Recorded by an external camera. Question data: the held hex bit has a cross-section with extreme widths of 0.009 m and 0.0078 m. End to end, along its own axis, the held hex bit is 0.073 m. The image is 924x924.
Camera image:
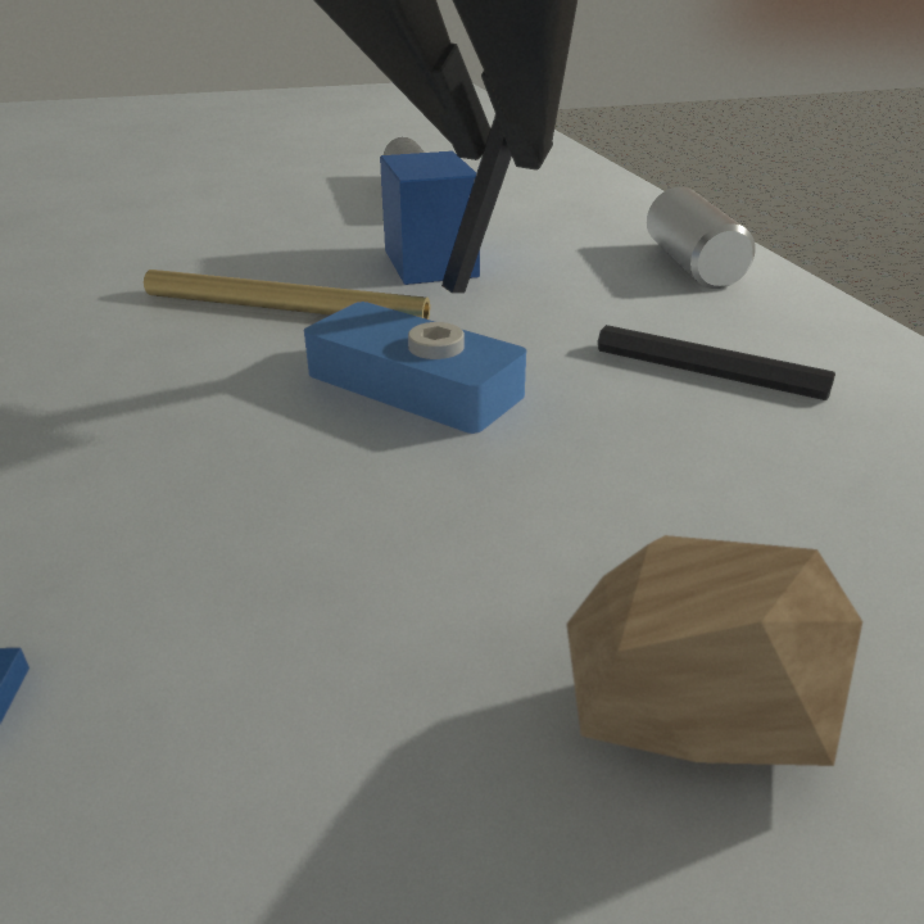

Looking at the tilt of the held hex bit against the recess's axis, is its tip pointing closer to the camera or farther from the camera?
farther
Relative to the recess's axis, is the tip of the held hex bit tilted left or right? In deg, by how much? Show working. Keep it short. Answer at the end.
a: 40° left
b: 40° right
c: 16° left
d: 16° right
Tip at [453, 286]
50 mm back along its center line: [501, 140]
If it were straight, that would be at [452, 121]
The difference has a component of 48.4 px right
At about 3.53 px/mm, that's 48.4 / 3.53 = 13.7 mm
Its top leans asin(13.7 / 50) = 16° that way, so its tip points left
=> c
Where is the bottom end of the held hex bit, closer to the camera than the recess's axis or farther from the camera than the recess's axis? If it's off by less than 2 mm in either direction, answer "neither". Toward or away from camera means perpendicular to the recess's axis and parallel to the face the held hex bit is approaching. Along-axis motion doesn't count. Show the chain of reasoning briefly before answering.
Tip at [453, 286], recess at [435, 333]
Gap along the axis ≈ 2.5 mm
Pushed straight in, it lands at [453, 294]
Its miss has a component of 38.4 px farther from the camera
Scale that way ≈ 1.31 px/mm
Offset = 38.4 / 1.31 = 29.3 mm
=> farther
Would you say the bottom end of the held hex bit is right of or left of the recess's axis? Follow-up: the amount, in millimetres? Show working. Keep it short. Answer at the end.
Tip at [453, 286], recess at [435, 333]
Gap along the axis ≈ 2.5 mm
Pushed straight in, it lands at [453, 294]
Its miss has a component of 18.1 px right
Scale that way ≈ 3.25 px/mm
Offset = 18.1 / 3.25 = 5.6 mm
=> 5.6 mm right
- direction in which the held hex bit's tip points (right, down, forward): [-0.28, 0.67, 0.69]
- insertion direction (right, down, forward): [0.00, 0.83, 0.56]
